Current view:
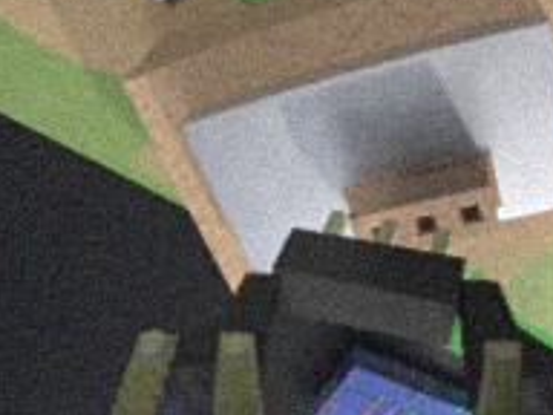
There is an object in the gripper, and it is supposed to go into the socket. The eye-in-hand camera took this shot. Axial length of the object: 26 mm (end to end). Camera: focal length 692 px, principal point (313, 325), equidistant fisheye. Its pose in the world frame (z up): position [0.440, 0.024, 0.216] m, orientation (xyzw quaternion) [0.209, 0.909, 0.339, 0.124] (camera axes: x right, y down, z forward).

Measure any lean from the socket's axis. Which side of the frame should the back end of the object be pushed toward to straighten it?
Right

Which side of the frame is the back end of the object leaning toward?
Left

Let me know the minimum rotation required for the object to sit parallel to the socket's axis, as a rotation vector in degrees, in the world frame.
[1, -15, 0]

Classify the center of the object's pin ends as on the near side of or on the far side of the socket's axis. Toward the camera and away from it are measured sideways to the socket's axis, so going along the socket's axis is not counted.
near side

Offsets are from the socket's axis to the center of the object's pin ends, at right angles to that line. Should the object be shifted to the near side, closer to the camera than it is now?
No

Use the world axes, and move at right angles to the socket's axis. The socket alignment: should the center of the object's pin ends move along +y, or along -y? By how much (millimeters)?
+y, 16.8 mm

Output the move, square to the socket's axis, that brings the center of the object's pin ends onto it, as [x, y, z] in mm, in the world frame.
[-2.7, 16.8, 0.0]

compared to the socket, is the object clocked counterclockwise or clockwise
clockwise

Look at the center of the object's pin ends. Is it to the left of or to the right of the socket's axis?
left

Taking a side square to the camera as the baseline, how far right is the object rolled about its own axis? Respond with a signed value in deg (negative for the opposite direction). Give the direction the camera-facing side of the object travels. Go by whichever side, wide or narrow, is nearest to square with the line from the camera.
-13.3

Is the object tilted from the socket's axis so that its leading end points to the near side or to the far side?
near side
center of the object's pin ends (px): (391, 225)
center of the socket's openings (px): (425, 224)
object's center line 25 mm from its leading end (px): (362, 305)
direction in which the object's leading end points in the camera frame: [0.30, -0.74, 0.60]
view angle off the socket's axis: 33.7°
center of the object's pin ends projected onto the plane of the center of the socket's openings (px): (390, 177)
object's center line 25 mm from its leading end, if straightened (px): (391, 296)
